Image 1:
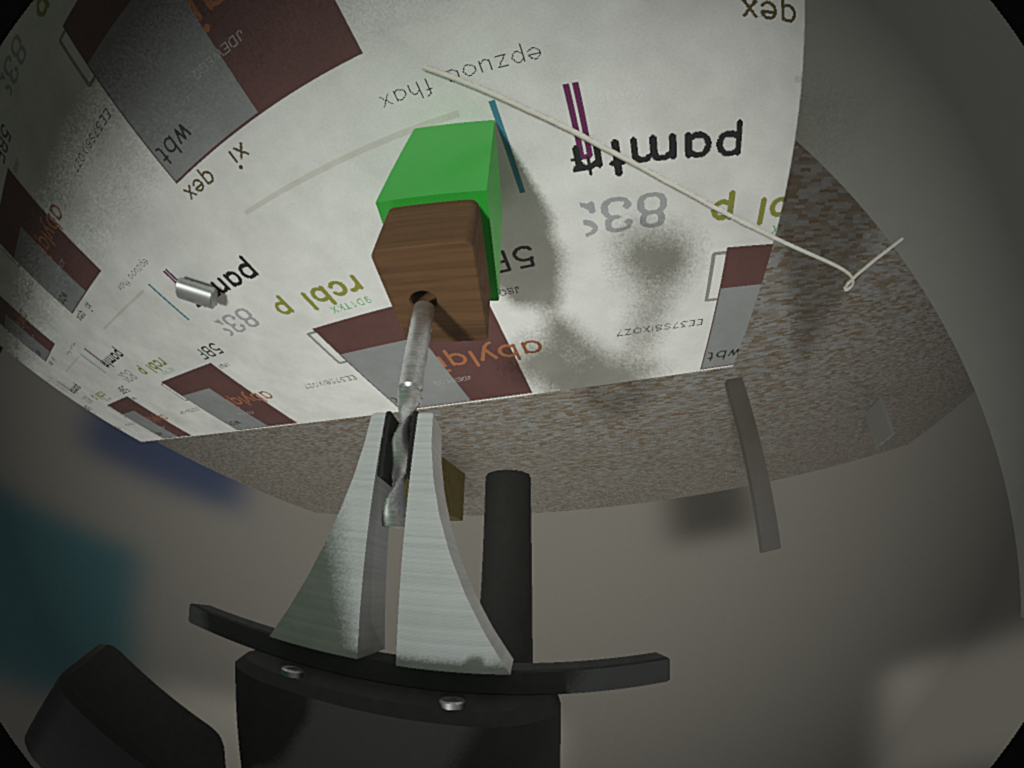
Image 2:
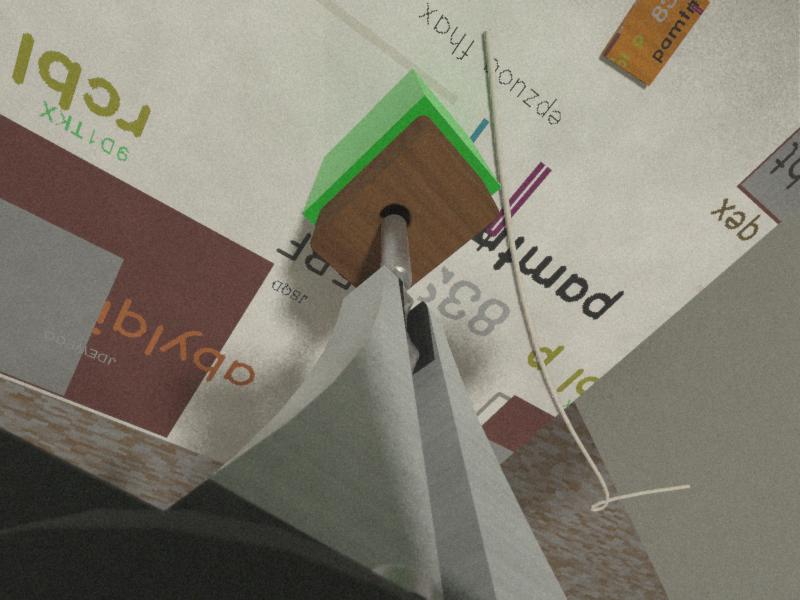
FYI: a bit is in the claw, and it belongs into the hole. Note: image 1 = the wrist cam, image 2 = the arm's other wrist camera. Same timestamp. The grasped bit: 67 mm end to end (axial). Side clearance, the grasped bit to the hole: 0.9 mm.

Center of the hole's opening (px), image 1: (423, 300)
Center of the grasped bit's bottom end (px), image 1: (424, 306)
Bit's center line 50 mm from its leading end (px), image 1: (401, 460)
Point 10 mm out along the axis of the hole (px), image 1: (419, 325)
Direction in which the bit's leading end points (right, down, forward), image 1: [0.00, -0.86, 0.50]
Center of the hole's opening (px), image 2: (394, 220)
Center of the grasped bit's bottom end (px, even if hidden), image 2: (393, 225)
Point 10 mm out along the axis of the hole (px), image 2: (395, 235)
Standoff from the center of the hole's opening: 1.7 mm
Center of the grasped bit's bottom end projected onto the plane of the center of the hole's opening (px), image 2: (393, 222)
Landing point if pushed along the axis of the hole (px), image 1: (425, 302)
